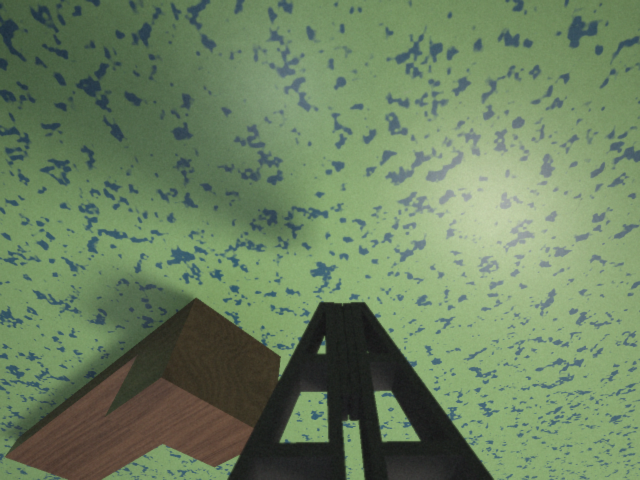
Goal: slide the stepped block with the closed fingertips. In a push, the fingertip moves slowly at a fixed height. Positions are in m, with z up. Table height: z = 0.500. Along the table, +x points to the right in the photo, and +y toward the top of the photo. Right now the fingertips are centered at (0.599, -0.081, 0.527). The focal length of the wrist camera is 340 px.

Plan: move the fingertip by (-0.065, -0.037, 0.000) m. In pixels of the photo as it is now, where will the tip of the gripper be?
(154, 391)

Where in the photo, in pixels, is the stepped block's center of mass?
(152, 405)

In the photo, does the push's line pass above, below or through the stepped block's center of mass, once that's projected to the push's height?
Above it

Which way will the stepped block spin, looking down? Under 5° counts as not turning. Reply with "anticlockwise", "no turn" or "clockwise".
anticlockwise

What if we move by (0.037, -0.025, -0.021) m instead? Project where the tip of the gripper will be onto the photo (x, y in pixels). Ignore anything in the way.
(430, 322)

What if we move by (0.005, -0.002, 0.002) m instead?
(356, 323)

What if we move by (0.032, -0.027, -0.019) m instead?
(417, 328)

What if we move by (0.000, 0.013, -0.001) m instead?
(342, 280)
